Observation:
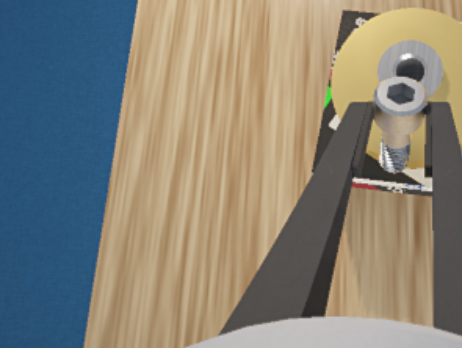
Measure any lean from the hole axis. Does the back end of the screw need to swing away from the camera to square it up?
No

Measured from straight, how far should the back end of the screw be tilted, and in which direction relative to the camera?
22°, toward the camera

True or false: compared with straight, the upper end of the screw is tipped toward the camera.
False

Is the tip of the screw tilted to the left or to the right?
The tip is tilted to the left.

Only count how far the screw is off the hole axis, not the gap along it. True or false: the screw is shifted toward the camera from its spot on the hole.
True

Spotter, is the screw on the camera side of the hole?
Yes

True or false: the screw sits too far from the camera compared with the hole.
False

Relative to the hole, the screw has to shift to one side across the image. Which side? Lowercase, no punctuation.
right

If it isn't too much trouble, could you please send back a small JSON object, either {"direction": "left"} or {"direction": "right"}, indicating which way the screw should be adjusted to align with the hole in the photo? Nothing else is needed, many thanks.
{"direction": "right"}
